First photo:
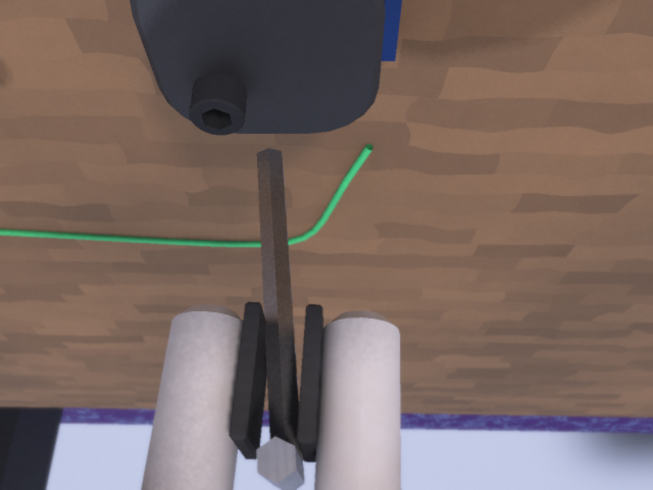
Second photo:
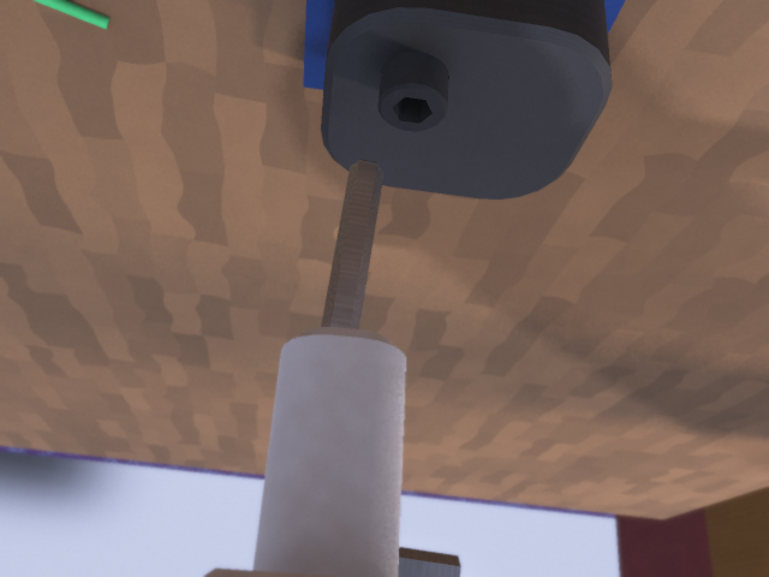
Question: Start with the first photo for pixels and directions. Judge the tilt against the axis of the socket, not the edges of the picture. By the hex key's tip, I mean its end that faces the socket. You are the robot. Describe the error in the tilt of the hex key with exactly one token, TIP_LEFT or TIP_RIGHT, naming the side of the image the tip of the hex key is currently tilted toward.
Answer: TIP_LEFT
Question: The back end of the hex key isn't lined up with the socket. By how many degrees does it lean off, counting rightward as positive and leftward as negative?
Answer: +6.0°
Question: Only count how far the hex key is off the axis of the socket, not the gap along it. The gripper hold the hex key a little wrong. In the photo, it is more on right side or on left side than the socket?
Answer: Right side
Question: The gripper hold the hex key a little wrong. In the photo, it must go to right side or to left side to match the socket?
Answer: Left side
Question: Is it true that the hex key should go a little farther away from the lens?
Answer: No
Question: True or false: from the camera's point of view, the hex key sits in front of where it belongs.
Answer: False
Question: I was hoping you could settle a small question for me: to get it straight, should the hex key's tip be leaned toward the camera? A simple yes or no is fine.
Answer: No
